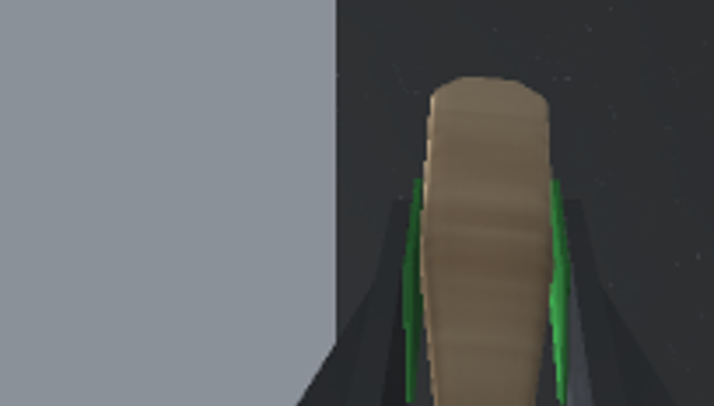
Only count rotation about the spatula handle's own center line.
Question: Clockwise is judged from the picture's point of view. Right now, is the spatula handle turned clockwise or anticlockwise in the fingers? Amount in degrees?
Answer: 6.1° clockwise

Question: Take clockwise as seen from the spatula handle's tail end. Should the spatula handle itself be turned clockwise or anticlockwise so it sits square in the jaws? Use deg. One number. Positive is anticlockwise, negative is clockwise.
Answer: +6.1
